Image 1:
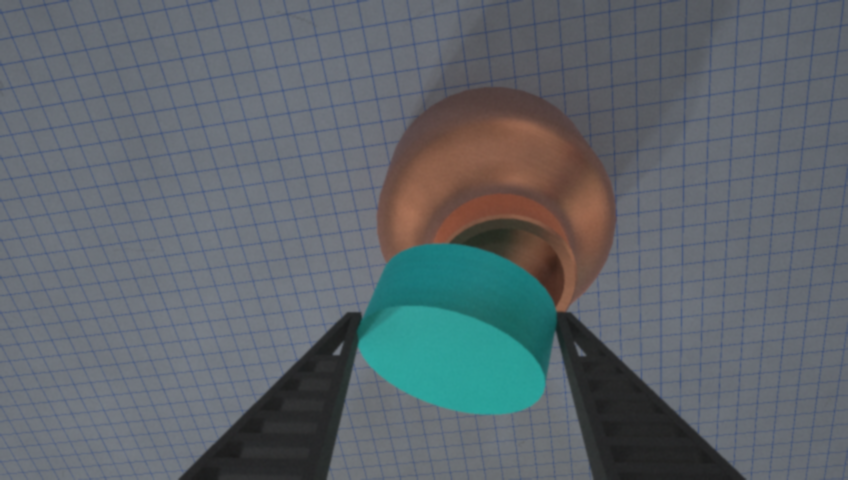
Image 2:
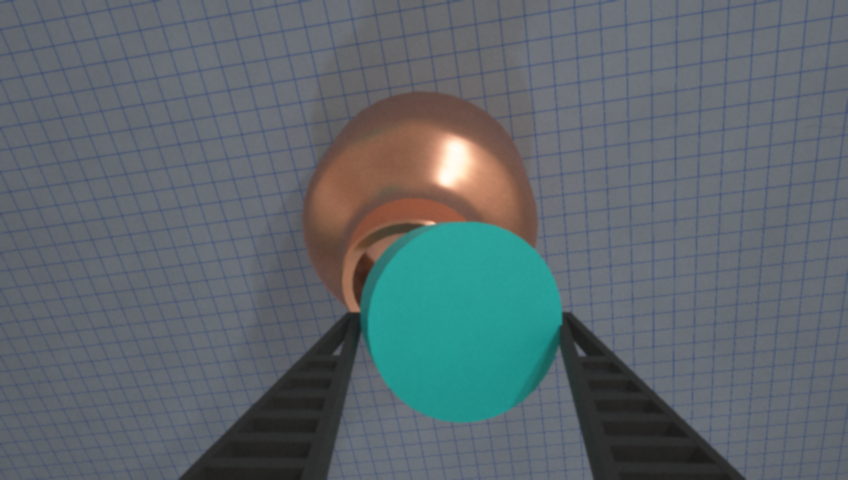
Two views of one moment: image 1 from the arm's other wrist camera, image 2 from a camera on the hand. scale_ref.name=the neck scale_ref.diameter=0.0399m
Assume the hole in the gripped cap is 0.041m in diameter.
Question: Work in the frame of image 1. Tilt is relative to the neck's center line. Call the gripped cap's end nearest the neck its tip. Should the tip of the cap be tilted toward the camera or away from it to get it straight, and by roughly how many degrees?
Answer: Away from the camera, 22.1°
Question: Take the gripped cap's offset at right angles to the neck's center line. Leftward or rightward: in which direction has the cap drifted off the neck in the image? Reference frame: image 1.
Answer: Leftward
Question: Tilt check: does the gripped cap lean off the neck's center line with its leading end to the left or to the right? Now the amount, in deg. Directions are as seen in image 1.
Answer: right, 16.9°
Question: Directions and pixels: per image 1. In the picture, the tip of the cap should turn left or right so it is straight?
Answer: left
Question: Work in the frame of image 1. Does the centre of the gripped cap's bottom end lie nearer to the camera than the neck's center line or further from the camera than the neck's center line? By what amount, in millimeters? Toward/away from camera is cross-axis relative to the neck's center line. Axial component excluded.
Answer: nearer, 1.5 mm
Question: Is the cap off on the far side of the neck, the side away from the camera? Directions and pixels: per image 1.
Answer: No
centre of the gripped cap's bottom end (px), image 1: (466, 303)
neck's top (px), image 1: (503, 283)
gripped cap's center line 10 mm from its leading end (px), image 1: (456, 336)
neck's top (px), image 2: (411, 287)
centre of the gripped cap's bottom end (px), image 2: (448, 311)
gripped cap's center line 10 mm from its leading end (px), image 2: (458, 317)
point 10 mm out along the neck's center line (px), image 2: (409, 306)
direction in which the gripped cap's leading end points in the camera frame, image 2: [-0.20, -0.02, 0.98]
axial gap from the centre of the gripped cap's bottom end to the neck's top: 11.4 mm
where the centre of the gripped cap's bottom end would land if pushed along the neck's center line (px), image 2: (449, 288)
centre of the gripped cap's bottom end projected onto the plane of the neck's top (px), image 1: (465, 281)
